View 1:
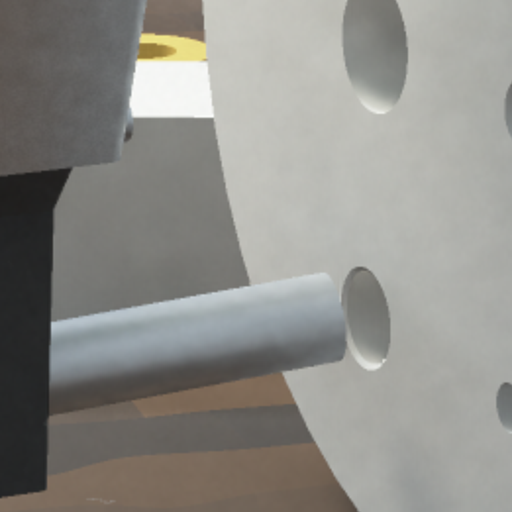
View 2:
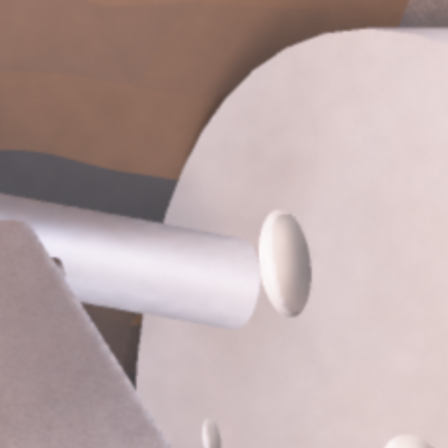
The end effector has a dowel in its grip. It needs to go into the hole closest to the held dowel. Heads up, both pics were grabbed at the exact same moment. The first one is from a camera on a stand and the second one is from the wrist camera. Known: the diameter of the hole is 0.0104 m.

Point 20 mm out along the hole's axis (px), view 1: [199, 341]
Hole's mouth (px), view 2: [284, 263]
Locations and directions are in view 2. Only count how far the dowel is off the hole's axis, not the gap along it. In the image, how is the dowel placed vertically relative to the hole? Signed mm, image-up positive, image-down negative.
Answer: -2.2 mm
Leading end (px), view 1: [331, 317]
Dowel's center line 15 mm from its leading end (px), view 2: [98, 258]
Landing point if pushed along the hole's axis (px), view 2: [284, 283]
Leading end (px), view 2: [236, 283]
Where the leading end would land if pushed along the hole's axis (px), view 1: [373, 311]
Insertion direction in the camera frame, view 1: [0.93, -0.12, 0.35]
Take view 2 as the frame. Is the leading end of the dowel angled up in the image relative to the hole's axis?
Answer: No
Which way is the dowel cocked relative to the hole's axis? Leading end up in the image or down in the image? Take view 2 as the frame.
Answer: Down
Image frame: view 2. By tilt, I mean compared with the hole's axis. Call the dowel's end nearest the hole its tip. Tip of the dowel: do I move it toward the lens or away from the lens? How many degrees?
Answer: Toward the lens, 2°
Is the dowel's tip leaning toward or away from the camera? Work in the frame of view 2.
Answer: It's leaning away from the camera.
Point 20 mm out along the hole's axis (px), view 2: [97, 263]
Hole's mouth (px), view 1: [365, 318]
